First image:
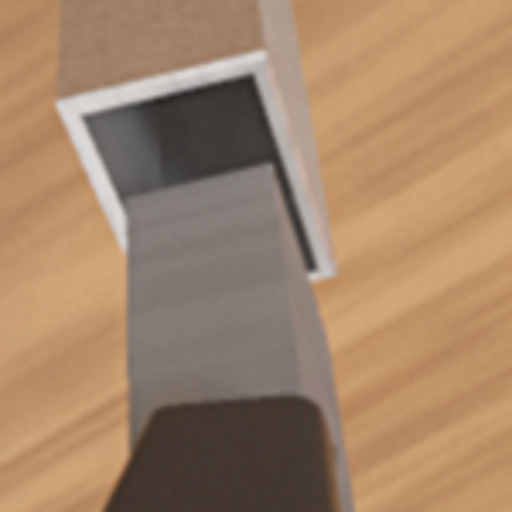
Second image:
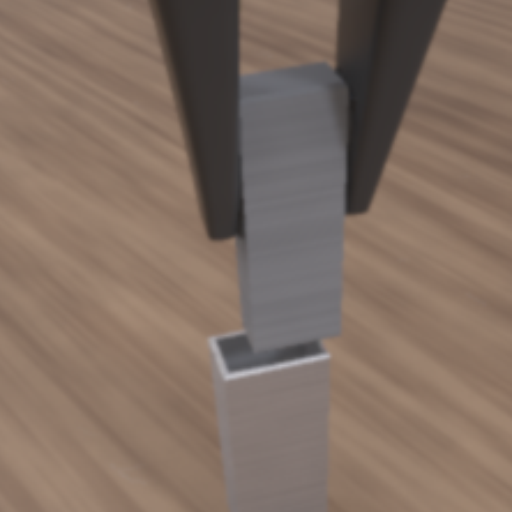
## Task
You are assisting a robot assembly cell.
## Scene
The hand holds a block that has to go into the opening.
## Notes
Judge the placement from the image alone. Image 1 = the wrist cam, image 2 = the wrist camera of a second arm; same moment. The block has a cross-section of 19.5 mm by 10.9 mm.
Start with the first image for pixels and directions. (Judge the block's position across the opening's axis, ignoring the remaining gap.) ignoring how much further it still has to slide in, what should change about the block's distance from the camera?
make it closer

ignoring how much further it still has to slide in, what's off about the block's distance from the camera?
it's too far

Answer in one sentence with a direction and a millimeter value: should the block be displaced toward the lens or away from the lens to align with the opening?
It should be displaced 5 mm toward the lens.

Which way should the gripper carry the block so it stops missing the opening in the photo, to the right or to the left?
It should carry it to the left.
